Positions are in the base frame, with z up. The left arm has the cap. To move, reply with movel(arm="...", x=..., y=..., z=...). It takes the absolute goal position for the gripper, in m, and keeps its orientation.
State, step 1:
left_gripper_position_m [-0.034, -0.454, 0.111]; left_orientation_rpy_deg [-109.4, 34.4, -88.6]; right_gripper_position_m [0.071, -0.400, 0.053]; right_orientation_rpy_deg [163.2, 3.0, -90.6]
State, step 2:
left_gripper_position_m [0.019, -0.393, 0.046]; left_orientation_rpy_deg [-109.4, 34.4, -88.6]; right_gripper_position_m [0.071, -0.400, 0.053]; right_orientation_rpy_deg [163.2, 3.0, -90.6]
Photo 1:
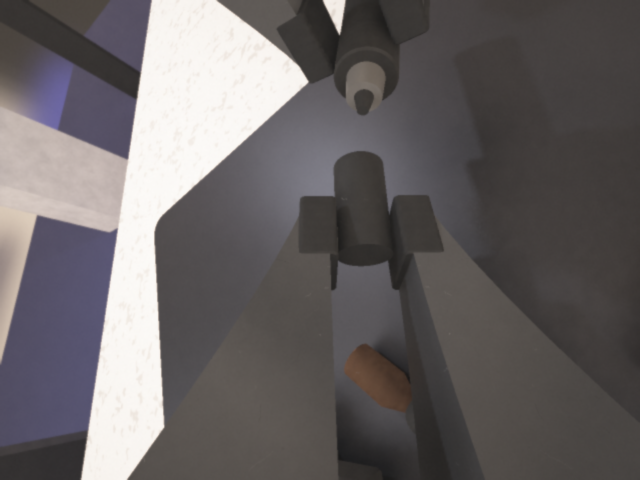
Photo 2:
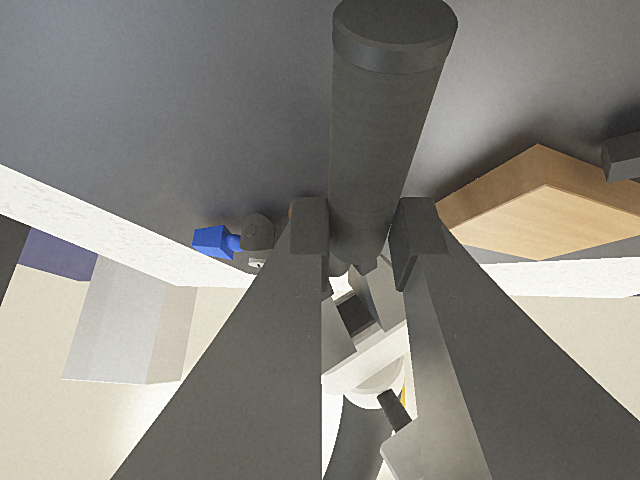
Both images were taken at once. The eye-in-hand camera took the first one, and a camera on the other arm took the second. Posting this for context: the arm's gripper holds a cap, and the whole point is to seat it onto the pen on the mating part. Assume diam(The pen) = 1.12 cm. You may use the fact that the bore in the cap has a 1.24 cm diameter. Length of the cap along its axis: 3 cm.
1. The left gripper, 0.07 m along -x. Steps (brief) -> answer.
Now at [0.019, -0.393, 0.046]
Move by [-0.070, 0.000, 0.000]
x: 0.019 - 0.070 = -0.051
y: -0.393 + 0.000 = -0.393
z: 0.046 + 0.000 = 0.046
So: movel(arm="left", x=-0.051, y=-0.393, z=0.046)
